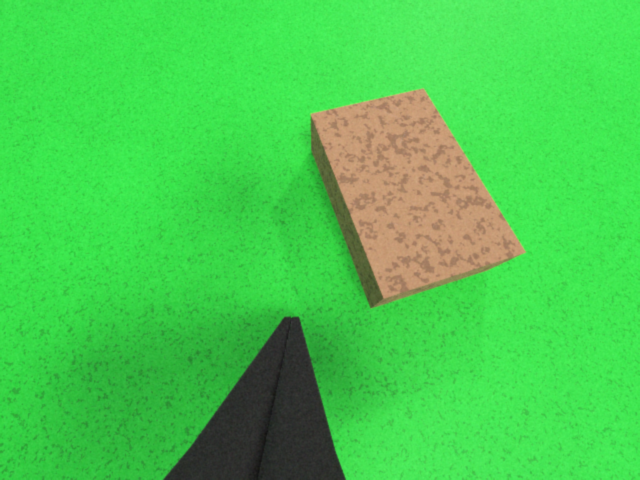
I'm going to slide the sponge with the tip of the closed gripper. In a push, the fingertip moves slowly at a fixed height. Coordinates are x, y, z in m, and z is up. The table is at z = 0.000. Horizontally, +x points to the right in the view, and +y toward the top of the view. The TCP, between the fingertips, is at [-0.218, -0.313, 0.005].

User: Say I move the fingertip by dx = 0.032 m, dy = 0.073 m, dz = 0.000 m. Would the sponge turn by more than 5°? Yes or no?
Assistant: Yes
